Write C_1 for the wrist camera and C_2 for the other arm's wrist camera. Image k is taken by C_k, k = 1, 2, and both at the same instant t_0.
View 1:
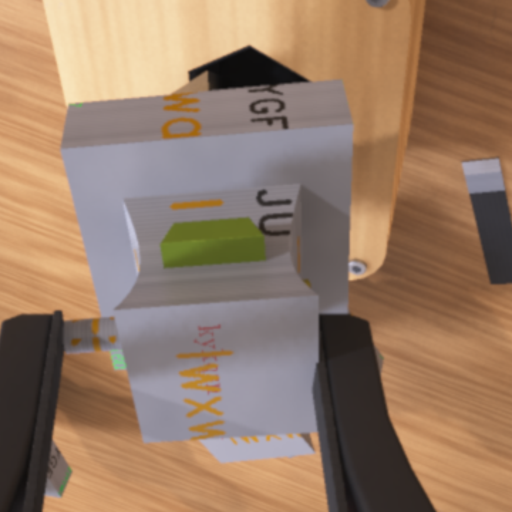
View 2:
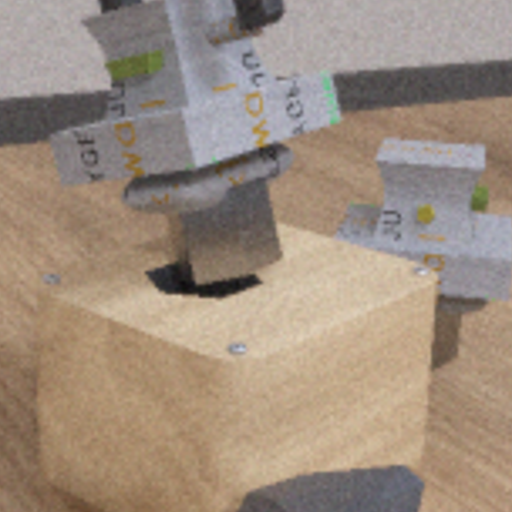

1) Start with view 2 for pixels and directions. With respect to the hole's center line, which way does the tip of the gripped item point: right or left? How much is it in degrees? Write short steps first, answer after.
Tip at [232, 269]
50 mm back along its center line: [178, 45]
If it were straight, that would be at [238, 42]
The difference has a component of 59.8 px left
At about 4.81 px/mm, that's 59.8 / 4.81 = 12.4 mm
Its rear end leans asin(12.4 / 50) = 14° that way, so its tip points right
Answer: right, 14°

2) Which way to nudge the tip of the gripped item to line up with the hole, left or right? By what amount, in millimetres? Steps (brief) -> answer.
Tip at [232, 269], hole at [203, 277]
Gap along the axis ≈ 3.2 mm
Pushed straight in, it lands at [231, 283]
Its miss has a component of 28.2 px right
Scale that way ≈ 4.55 px/mm
Offset = 28.2 / 4.55 = 6.2 mm
Answer: left, 6.2 mm

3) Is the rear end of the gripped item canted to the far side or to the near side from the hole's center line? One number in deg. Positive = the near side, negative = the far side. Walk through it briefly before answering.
If it were straight, the gripped item would be seen about 70° from end-on
It's seen about 80° from end-on
Its rear end leans 80 - 70 = 10° to the far side, so its tip points to the near side
Answer: -10

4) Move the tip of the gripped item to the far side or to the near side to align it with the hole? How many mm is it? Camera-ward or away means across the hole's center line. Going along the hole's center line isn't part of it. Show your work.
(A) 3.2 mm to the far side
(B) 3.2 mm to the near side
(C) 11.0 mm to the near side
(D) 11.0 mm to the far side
View 2: tip at [232, 269], hole at [203, 277]
View 1: tip at [212, 122], hole at [251, 108]
Let g be the gap along the axis, d the offset away from view 2's camera, and s the offset to the right in view 2
s ≈ 6.2 mm
In view 2 it looks 1.8 mm out along the axis: 0.94 g + 0.35 d = 1.8
In view 1 it looks -5.7 mm across the axis (right is positive): 0.88 d - 0.47 s = -5.7
Solving: g = 3.1 mm, d = -3.2 mm
Answer: A
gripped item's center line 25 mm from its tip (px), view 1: [216, 209]
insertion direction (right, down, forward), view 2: [-0.05, 0.95, 0.32]
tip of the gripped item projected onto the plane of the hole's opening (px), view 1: [217, 112]
